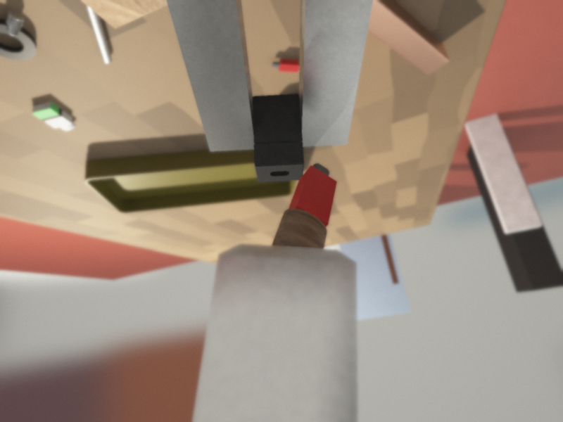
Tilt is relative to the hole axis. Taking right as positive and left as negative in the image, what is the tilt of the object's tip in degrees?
13.5°

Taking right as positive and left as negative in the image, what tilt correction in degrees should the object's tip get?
-13.5°

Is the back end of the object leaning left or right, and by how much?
Left, 13.5°

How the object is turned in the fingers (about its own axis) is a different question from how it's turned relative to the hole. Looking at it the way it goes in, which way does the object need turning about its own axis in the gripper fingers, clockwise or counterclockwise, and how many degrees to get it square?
24.8° counterclockwise

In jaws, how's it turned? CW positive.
+24.8°

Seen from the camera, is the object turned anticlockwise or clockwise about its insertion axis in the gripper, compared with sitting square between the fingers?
Clockwise

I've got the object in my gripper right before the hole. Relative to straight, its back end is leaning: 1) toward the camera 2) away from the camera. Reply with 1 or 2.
1

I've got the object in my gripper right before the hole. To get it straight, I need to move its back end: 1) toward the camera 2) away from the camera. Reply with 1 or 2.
2

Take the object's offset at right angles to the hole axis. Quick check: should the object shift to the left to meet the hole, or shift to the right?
It should shift to the left.

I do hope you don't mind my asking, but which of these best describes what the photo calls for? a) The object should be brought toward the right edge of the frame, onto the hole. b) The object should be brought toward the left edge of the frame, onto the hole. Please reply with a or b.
b

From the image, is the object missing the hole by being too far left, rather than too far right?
No

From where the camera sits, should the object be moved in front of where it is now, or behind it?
behind

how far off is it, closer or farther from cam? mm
closer, 8 mm

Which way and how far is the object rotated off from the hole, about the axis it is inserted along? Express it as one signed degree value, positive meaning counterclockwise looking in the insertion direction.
-26.7°
